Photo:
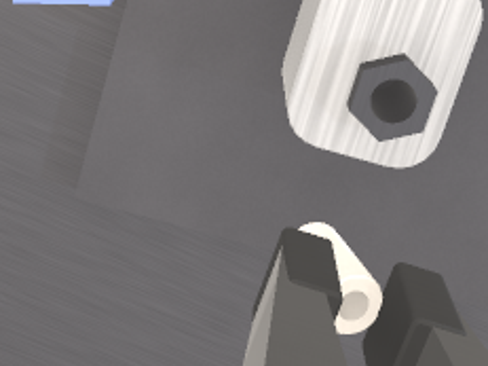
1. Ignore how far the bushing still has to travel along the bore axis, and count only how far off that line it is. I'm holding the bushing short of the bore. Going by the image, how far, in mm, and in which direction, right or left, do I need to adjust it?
21 mm, right

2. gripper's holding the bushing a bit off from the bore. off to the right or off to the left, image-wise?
to the left

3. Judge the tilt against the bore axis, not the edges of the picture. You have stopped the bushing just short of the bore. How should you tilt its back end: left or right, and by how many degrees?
Left, 15°

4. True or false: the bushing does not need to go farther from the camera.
True

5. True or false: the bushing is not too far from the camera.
False

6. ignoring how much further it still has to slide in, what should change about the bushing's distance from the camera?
make it closer
